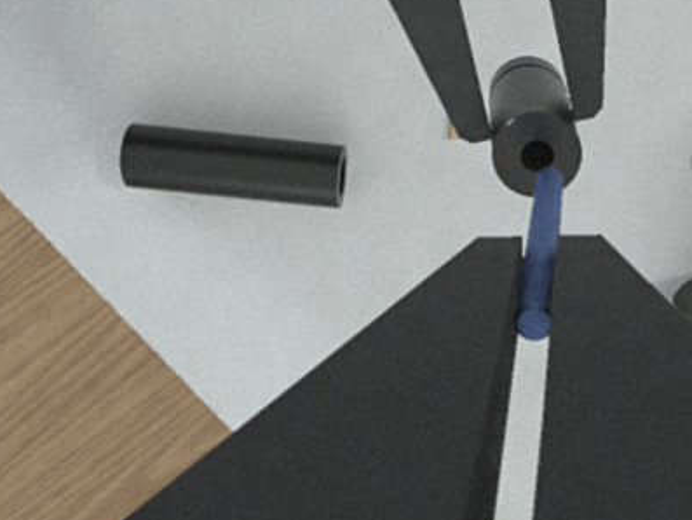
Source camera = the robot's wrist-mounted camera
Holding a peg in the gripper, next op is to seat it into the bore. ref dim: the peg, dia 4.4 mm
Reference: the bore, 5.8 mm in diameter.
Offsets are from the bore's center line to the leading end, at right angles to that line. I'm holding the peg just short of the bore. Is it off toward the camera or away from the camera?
It's off away from the camera.

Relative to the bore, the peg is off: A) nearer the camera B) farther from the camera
B

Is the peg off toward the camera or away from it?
away

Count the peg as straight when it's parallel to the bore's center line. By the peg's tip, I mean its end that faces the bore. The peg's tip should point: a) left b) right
a

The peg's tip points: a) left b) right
b

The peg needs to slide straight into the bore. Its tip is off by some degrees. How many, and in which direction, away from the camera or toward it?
8 degrees, away from the camera.

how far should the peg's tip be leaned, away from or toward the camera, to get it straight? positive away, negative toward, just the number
-8°

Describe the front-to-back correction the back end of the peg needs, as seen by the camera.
Leaning away from the camera

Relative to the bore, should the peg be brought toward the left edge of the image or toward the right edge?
It should be brought toward the left edge.

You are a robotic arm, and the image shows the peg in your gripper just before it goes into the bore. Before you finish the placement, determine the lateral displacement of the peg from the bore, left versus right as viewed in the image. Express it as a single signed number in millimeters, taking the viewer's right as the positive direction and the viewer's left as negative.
+1.4 mm

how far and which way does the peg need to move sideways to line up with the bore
1.4 mm left
